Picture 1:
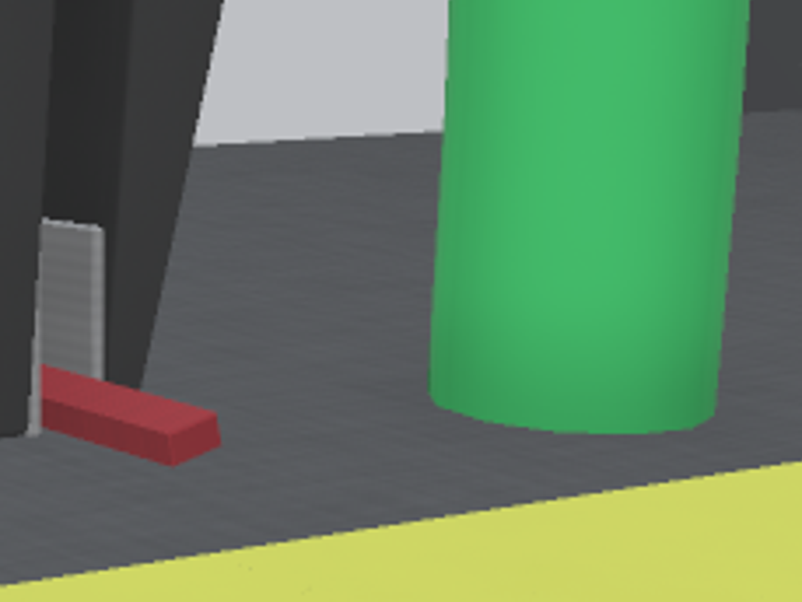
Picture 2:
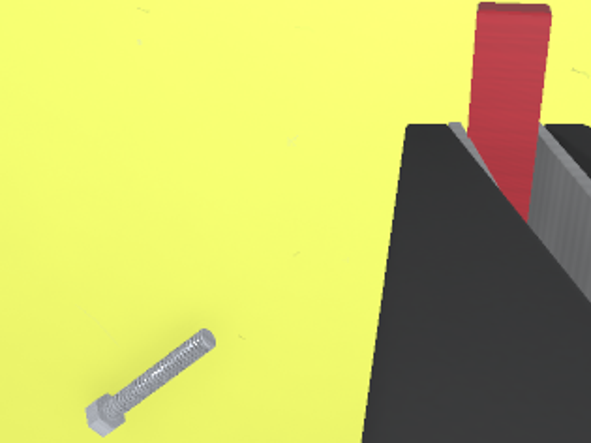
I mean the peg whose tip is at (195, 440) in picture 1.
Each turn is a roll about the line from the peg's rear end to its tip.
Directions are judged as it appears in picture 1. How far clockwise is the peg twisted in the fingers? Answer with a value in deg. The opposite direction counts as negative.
-14
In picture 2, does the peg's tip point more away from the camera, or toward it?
away
